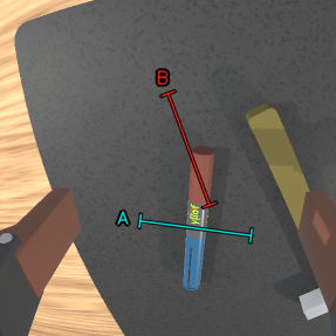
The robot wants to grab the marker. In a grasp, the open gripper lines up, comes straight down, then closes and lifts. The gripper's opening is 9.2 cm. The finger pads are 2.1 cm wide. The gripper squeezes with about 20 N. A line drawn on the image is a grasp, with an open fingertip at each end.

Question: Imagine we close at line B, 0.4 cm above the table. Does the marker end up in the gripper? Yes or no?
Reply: No
